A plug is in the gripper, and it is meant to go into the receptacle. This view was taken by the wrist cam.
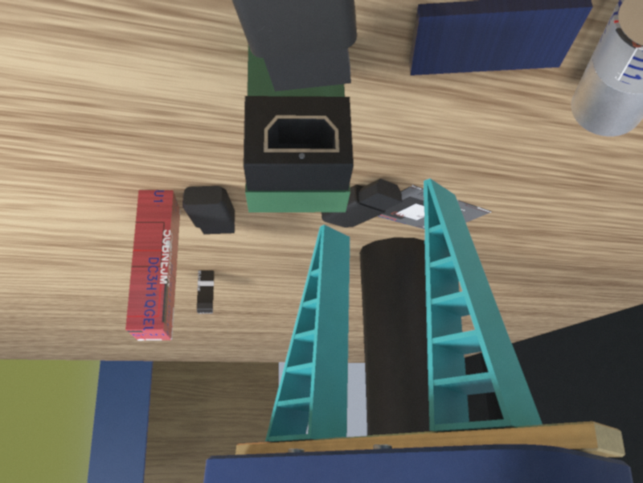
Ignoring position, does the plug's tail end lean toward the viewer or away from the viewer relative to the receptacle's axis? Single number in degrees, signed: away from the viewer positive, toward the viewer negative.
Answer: -1
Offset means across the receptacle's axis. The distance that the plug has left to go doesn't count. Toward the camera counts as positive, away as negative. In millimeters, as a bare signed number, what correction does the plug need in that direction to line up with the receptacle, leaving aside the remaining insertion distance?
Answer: 4
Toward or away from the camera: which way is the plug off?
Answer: Away from the camera
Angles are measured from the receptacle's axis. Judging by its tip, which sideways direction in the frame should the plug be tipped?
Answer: Left
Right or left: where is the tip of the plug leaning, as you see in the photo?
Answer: right
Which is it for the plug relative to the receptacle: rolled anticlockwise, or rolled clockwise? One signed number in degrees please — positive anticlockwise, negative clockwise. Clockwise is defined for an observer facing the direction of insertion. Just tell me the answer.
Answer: 0
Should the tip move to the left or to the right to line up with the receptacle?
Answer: left
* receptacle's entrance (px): [301, 133]
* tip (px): [312, 71]
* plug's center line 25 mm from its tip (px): [299, 13]
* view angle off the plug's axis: 38°
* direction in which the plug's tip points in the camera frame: [0.13, 0.34, 0.93]
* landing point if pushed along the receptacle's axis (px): [309, 125]
